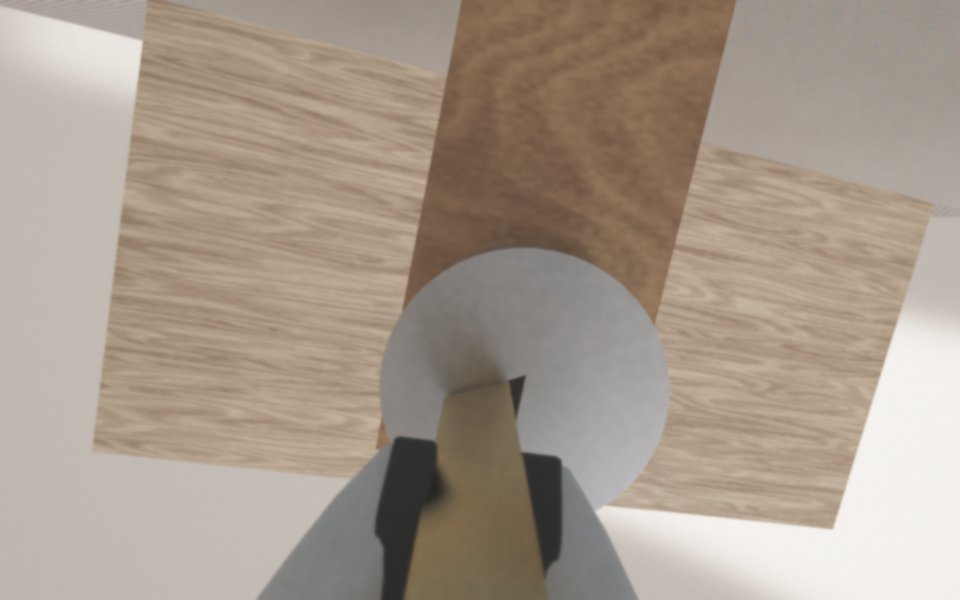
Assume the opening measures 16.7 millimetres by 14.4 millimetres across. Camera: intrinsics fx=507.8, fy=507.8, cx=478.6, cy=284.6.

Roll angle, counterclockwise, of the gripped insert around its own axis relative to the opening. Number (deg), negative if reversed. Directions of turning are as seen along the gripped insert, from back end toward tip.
-4
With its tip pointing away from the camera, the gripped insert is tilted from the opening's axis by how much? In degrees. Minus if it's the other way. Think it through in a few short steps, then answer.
Tip at (481, 406)
50 mm back along its center line: (482, 573)
If it were straight, that would be at (464, 563)
The difference has a component of 8.6 px away from the camera
At about 8.46 px/mm, that's 8.6 / 8.46 = 1.0 mm
Its back end leans asin(1.0 / 50) = 1° that way, so its tip points towards the camera
Answer: -1
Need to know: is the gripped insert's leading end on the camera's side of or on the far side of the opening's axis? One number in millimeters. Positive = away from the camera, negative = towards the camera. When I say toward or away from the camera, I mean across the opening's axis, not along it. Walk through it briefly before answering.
Tip at (481, 406), opening at (494, 408)
Gap along the axis ≈ 0.4 mm
Pushed straight in, it lands at (481, 405)
Its miss has a component of 2.2 px towards the camera
Scale that way ≈ 4.64 px/mm
Offset = 2.2 / 4.64 = 0.5 mm
Answer: -0.5
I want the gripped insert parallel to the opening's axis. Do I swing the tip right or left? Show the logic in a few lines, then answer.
Tip at (481, 406)
50 mm back along its center line: (482, 573)
If it were straight, that would be at (464, 563)
The difference has a component of 18.3 px right
At about 9.09 px/mm, that's 18.3 / 9.09 = 2.0 mm
Its back end leans asin(2.0 / 50) = 2° that way, so its tip points left
Answer: Right
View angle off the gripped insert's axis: 21 degrees
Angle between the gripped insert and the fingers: 38 degrees
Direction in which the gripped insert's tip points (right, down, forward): [0.00, -0.13, 0.99]
